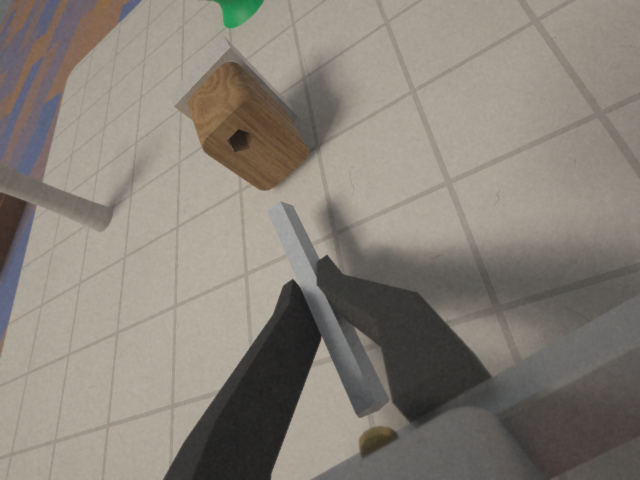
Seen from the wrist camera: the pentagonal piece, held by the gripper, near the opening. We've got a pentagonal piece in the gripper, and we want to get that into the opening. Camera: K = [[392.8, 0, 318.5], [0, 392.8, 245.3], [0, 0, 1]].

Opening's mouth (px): (240, 141)
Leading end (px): (279, 210)
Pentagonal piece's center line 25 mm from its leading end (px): (303, 261)
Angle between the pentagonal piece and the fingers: 37.7°
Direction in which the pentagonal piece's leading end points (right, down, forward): [-0.37, -0.73, 0.57]
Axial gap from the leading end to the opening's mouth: 28.0 mm
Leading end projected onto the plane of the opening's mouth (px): (258, 164)
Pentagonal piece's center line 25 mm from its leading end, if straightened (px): (303, 261)
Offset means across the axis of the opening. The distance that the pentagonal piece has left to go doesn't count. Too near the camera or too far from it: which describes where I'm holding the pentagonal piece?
Too far from it.
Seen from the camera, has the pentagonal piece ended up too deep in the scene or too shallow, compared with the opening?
Too deep
